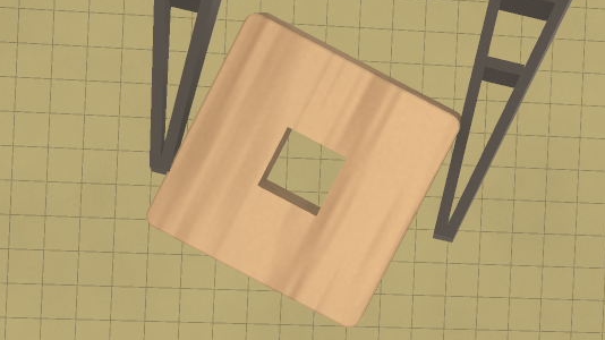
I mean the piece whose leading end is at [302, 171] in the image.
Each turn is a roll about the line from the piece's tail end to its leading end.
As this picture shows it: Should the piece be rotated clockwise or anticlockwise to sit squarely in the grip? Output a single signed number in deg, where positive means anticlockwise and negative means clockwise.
14
